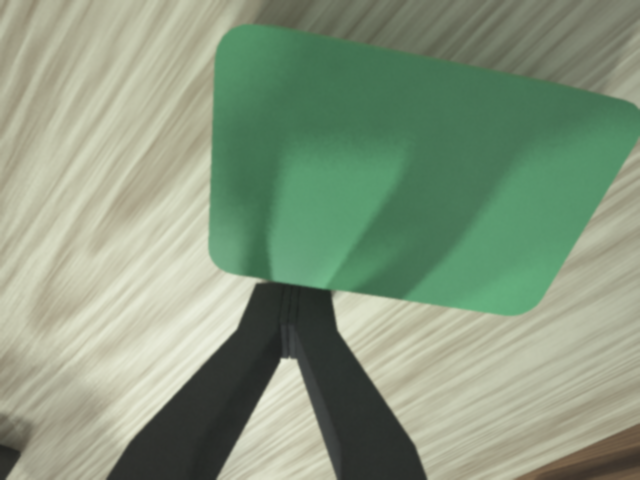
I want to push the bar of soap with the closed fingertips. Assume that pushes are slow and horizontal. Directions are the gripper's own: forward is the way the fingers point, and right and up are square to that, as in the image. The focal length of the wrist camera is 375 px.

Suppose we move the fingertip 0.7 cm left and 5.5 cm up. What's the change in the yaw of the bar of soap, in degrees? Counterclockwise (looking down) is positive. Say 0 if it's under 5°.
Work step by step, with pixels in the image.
The push goes from (293, 300) to (257, 133).
In the image, it goes mostly up.
The center of mass is at (395, 178). Projected to the push's height, it's at (390, 167).
The push's line passes left of the center of mass.
Pushing up, left of the center of mass, turns it clockwise.
Answer: -38
